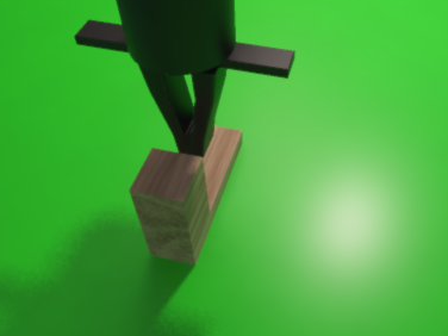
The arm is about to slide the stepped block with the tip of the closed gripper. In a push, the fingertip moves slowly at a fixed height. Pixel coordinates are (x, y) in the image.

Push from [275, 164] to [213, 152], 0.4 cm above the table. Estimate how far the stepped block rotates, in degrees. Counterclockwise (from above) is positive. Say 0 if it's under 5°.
22
